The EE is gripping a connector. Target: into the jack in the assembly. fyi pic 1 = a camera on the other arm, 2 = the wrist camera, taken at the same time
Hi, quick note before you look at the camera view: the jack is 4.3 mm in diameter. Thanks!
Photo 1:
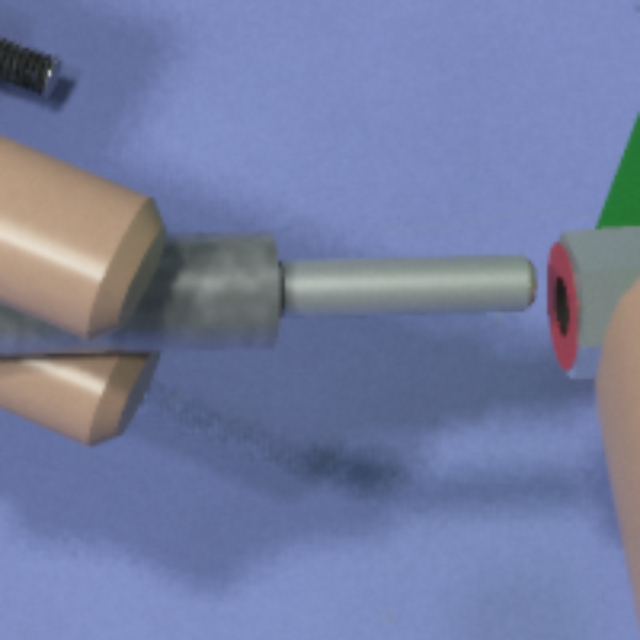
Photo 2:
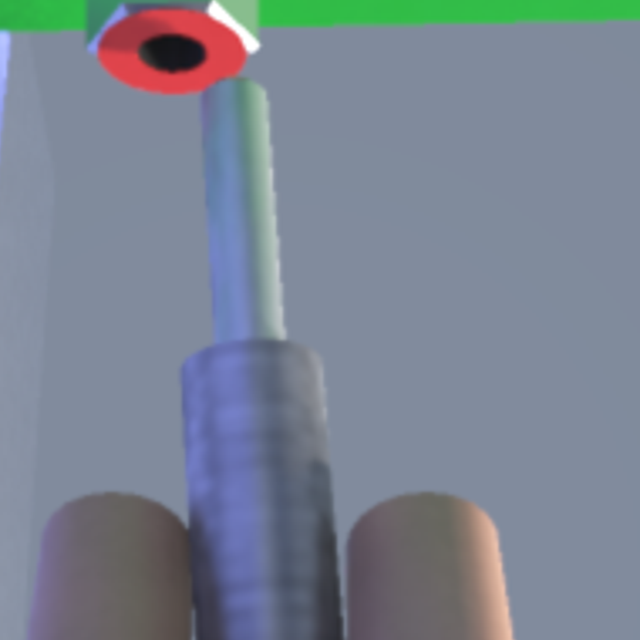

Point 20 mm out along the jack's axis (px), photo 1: (277, 329)
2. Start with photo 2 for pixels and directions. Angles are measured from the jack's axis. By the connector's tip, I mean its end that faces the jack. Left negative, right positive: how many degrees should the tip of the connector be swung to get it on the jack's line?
2°
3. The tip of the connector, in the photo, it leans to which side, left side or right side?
left
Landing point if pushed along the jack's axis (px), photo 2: (231, 49)
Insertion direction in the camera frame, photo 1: [1.00, -0.08, 0.04]
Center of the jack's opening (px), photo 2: (172, 53)
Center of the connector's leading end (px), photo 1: (532, 282)
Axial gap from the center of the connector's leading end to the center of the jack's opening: 2.7 mm
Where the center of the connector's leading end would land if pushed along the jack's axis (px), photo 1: (570, 279)
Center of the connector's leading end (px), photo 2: (232, 89)
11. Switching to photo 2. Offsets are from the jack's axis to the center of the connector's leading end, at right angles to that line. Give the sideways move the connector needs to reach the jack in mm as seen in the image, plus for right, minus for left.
-3.6 mm
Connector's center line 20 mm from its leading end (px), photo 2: (253, 400)
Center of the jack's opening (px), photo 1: (562, 306)
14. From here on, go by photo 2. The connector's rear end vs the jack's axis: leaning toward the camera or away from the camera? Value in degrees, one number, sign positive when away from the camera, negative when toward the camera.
-2
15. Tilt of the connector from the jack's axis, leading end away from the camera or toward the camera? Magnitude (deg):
Away, 2°
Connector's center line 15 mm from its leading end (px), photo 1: (315, 288)
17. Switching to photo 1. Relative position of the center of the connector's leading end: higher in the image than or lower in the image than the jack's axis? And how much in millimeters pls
Higher, 1.8 mm
